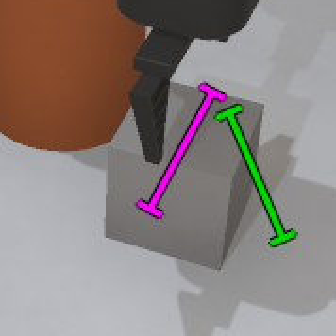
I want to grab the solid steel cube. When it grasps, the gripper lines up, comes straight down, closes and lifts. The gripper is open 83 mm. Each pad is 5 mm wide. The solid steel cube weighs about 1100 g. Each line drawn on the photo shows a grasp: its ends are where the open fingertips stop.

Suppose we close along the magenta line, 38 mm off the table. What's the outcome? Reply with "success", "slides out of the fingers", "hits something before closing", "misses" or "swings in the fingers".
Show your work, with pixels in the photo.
Open fingertips: (149, 209) and (212, 92)
Way in: clear.
The fingers overlap it by 13 mm from their tips.
Width at the pads: 51 mm
Once gripped, the pads press on it head-on.
Weight: about 1100 g
Center of mass: (183, 171), 2 mm horizontally from the middle of where it's gripped
The pads can hold that.
Answer: success
